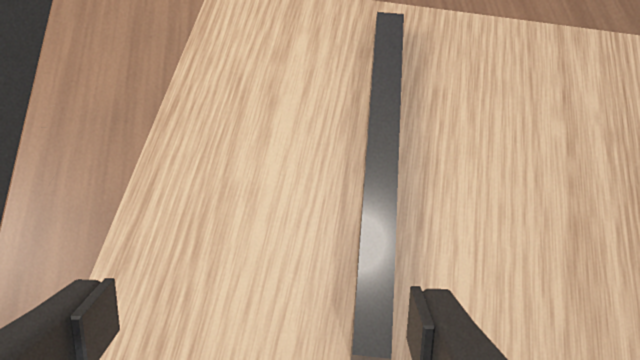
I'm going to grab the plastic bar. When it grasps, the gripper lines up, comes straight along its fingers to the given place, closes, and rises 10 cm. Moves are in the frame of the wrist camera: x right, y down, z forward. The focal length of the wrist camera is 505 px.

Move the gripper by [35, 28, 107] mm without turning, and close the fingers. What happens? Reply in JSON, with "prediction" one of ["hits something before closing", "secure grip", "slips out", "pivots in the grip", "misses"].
{"prediction": "secure grip"}
